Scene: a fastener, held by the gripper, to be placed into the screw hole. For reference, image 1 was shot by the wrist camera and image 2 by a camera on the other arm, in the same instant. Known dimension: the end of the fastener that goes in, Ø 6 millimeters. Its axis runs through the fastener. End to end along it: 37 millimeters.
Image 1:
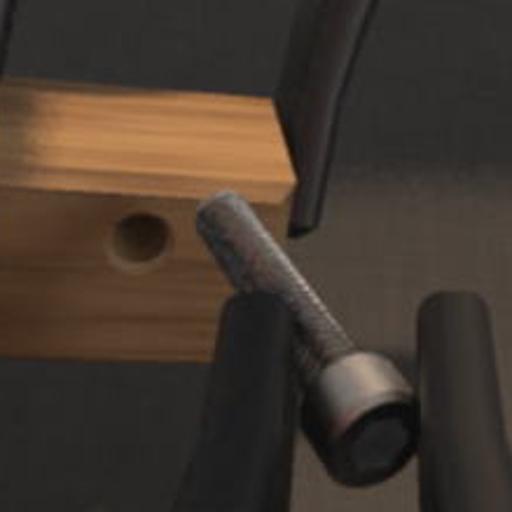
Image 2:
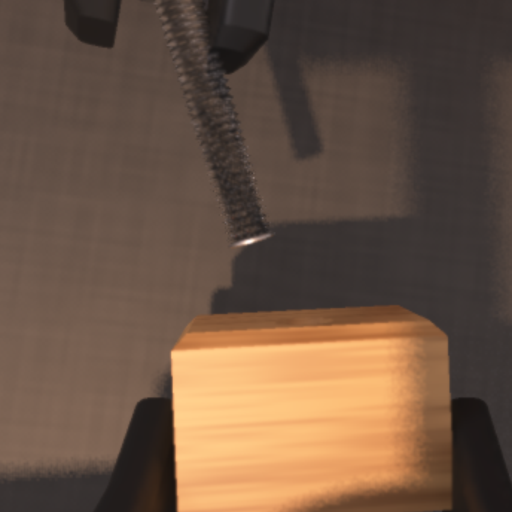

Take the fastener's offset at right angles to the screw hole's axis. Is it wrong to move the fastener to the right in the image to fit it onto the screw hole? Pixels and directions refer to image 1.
Yes
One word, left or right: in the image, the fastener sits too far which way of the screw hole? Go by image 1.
right
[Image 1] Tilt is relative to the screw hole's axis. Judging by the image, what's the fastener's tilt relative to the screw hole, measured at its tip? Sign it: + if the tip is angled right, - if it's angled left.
-14.3°
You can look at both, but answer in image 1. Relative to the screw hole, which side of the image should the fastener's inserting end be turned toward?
Right
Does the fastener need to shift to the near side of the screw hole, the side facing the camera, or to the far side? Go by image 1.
far
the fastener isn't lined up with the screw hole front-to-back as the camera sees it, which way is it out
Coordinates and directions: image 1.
forward, toward the camera
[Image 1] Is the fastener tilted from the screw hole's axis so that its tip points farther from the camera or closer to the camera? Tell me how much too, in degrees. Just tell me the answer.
Closer, 2.1 deg
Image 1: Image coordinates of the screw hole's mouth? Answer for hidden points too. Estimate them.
x=139, y=242
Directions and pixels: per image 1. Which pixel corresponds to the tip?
x=220, y=214
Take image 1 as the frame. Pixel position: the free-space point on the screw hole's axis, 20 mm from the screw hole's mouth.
x=146, y=351
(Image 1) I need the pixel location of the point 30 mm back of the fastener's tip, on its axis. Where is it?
x=341, y=389
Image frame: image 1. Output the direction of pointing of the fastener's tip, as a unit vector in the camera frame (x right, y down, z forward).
[-0.45, -0.33, 0.83]
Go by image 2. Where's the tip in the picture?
x=252, y=242
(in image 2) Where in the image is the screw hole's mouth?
x=303, y=321
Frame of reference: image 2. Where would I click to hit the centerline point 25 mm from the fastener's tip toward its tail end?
x=191, y=42
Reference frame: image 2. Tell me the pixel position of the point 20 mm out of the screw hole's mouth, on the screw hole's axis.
x=297, y=173
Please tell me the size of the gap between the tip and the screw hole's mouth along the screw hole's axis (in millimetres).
11.2 mm
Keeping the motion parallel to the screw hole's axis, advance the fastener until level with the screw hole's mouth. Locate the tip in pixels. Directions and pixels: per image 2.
x=255, y=334
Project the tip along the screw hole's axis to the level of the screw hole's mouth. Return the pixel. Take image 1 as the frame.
x=211, y=163
